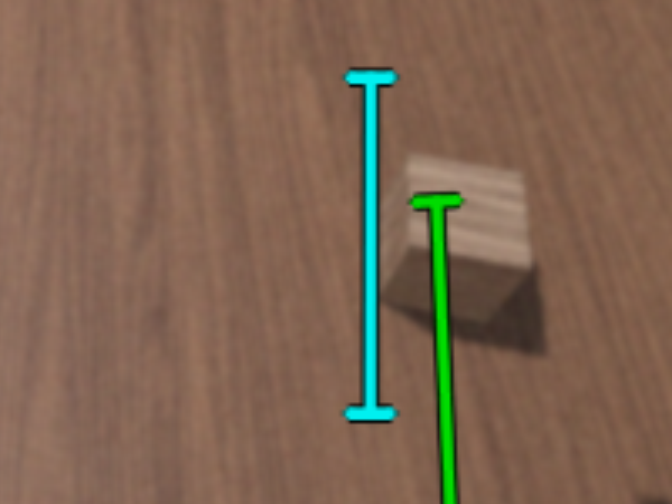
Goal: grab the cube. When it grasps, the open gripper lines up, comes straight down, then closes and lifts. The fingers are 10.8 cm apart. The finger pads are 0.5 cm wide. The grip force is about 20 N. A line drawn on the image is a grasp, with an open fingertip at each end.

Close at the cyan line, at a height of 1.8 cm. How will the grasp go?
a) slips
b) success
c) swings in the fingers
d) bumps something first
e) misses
e
